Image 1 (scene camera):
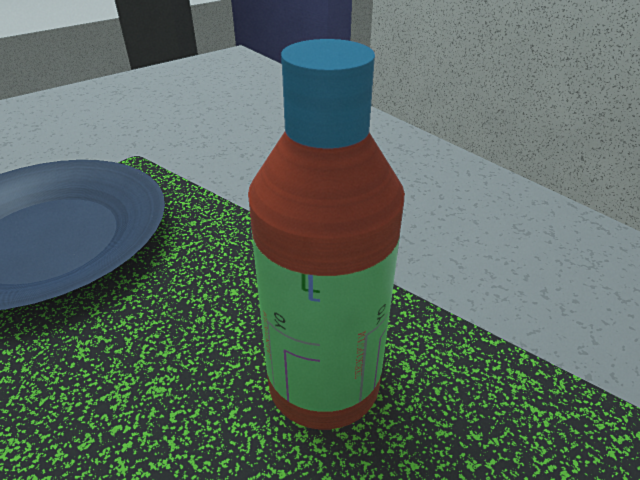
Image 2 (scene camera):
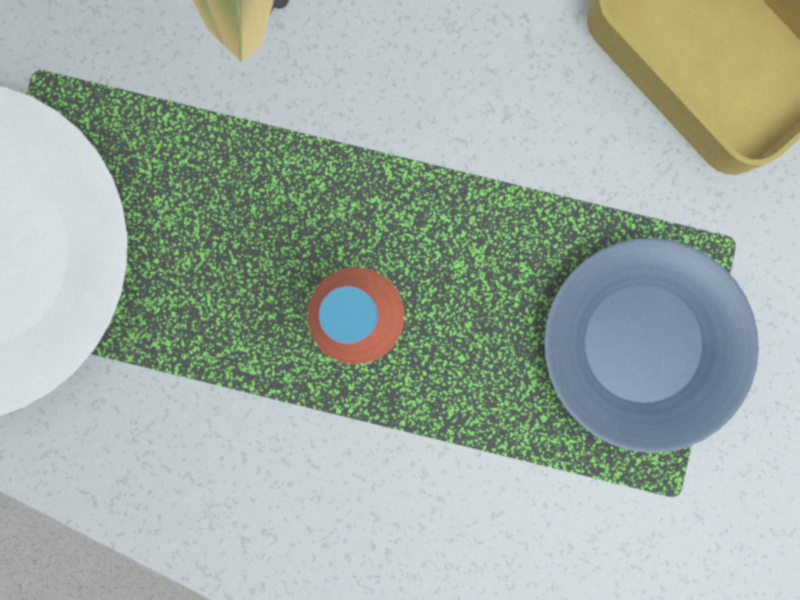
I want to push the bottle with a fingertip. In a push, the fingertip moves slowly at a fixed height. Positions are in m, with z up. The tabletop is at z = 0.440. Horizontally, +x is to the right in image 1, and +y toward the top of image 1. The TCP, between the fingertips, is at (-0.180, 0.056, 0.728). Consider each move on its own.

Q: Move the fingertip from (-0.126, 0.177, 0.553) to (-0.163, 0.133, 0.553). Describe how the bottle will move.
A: It starts to tip over.

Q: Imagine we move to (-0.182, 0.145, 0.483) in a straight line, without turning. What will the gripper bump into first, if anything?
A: The bottle

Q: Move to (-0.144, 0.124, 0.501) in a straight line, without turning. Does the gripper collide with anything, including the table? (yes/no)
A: yes

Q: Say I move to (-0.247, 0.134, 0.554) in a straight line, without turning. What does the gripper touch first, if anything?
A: Nothing
